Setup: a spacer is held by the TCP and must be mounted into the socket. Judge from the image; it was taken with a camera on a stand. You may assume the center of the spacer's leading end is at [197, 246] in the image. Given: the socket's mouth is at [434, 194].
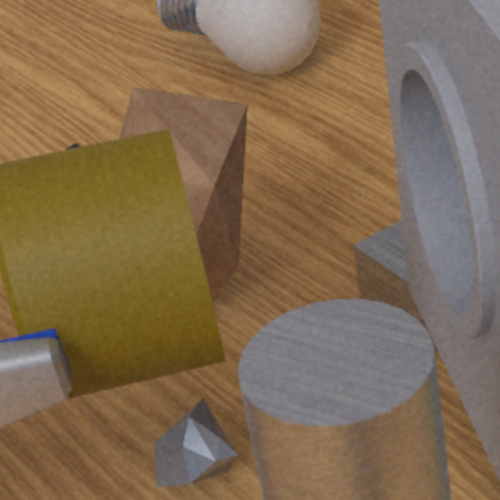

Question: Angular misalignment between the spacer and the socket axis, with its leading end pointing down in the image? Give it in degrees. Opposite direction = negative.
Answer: 0
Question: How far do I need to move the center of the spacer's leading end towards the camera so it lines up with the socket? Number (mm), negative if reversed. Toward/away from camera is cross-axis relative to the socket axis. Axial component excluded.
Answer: 0.0
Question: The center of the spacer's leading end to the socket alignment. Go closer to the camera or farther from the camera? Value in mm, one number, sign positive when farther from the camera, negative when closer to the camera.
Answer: 0.0
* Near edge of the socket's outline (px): [461, 188]
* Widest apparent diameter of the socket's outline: 252 px
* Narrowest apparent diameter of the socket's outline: 50 px
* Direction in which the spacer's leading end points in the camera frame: [0.96, -0.24, 0.15]
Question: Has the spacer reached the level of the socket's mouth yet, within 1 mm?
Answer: No
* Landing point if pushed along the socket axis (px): [434, 194]
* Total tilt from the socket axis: 0°
